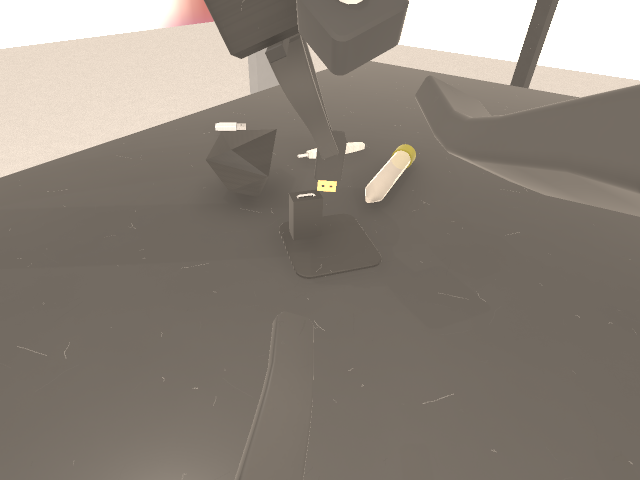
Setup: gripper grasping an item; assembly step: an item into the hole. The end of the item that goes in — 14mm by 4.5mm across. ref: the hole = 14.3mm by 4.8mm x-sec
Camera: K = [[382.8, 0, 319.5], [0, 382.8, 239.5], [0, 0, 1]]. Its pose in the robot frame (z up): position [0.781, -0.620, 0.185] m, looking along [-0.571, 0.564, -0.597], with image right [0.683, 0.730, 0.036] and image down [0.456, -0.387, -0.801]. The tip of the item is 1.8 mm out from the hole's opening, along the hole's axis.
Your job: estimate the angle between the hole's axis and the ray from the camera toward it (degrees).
60 deg

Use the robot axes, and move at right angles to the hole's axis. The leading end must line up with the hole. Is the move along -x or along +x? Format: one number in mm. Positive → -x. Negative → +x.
6

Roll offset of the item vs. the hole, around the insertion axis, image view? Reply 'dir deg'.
cw 11

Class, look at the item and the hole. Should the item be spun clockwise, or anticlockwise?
anticlockwise

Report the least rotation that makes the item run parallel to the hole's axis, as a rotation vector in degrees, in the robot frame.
[10, 3, 0]

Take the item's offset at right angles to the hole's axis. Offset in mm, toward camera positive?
-6 mm

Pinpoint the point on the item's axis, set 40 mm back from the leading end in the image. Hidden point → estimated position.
(332, 138)

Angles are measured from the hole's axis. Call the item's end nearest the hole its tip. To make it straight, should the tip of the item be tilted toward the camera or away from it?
The tip should be tilted 9° away from the camera.

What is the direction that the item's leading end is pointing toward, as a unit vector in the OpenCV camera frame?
[-0.12, 0.88, 0.46]

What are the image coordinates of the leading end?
(325, 190)

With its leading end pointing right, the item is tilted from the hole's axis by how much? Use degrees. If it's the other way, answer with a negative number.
-5

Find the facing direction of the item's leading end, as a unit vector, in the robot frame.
[0.06, -0.17, -0.98]

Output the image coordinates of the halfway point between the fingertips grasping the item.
(330, 153)

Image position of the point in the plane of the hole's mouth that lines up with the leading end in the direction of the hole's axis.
(325, 192)

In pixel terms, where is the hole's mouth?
(305, 195)
